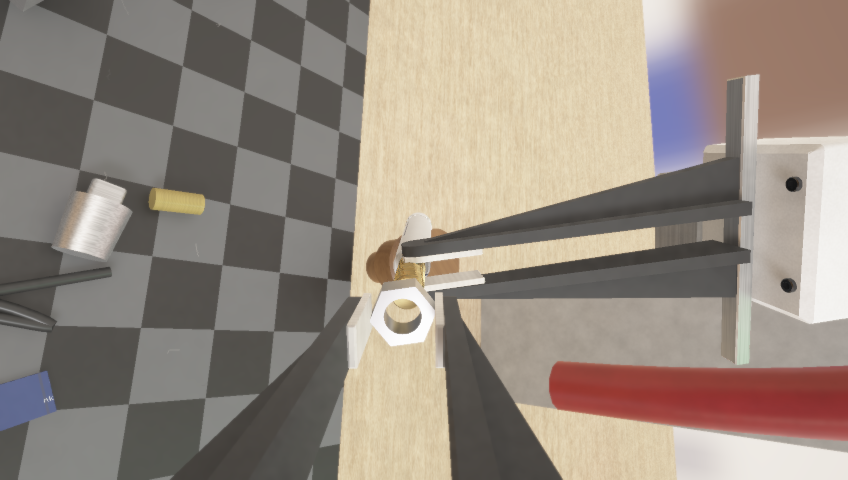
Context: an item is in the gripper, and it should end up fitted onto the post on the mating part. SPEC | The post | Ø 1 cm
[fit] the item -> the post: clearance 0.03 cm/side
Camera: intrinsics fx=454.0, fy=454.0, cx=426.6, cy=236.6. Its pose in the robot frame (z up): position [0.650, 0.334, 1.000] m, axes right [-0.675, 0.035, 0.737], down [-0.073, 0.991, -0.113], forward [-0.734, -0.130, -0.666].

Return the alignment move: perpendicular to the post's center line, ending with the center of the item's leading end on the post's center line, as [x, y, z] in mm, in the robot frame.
[0.0, -2.8, 1.5]
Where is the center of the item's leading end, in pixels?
(403, 305)
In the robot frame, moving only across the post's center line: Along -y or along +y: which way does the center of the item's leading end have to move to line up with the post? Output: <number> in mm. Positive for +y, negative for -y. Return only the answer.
-3
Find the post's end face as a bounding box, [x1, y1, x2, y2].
[390, 278, 423, 309]
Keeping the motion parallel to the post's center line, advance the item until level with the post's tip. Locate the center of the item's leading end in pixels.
(403, 304)
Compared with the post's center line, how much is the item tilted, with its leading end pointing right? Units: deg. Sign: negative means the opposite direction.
-2.4
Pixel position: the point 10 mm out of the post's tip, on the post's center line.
(405, 306)
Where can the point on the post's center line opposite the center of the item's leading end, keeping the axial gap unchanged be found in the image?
(406, 296)
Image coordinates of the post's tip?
(407, 294)
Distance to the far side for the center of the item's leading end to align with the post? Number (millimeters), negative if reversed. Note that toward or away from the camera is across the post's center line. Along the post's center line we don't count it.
-3
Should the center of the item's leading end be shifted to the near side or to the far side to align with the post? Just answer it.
near side
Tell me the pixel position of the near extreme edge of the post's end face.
(409, 279)
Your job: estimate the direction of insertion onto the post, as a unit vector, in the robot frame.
[-0.71, -0.33, -0.62]
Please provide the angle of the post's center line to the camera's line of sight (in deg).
19.4
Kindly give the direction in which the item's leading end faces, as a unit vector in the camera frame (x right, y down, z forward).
[-0.03, -0.21, 0.98]
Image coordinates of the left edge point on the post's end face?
(391, 291)
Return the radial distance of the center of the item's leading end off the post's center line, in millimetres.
3
